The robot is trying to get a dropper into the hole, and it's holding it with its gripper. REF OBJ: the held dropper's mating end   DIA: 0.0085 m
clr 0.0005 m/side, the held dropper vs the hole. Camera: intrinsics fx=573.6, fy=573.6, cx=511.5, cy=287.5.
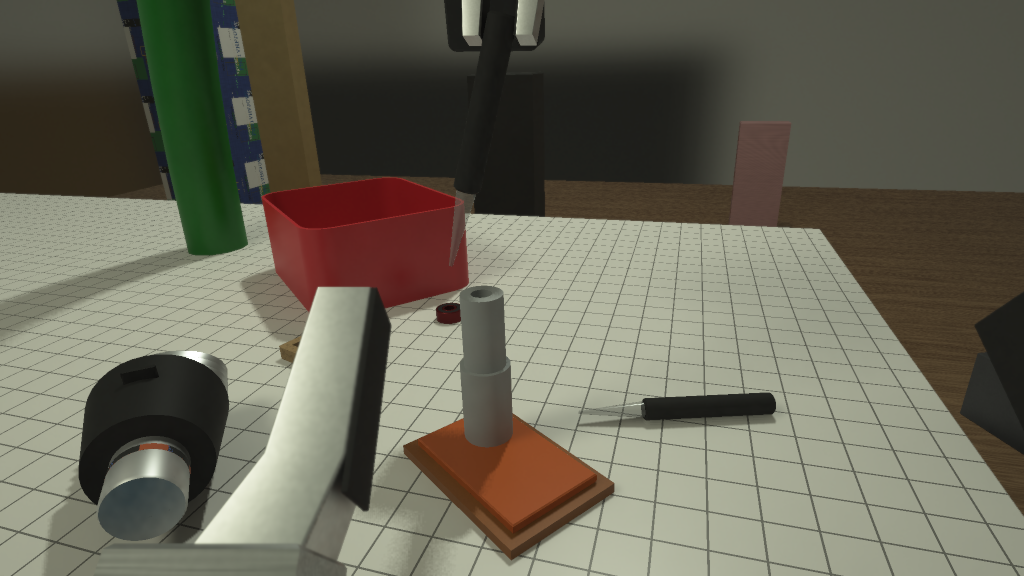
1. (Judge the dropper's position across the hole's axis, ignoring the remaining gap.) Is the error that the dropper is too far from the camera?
Yes
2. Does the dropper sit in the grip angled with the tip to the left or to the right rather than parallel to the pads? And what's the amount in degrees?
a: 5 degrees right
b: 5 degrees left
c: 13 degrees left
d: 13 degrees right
c
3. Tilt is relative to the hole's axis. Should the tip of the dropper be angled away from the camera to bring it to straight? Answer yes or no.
no
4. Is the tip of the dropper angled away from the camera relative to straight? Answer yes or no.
yes
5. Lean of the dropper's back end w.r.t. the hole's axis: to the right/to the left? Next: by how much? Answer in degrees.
right, 15 degrees
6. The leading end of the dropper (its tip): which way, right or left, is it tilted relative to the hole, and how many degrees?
Left, 15°
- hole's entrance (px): [481, 293]
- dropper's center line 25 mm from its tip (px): [462, 211]
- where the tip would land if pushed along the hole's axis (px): [452, 292]
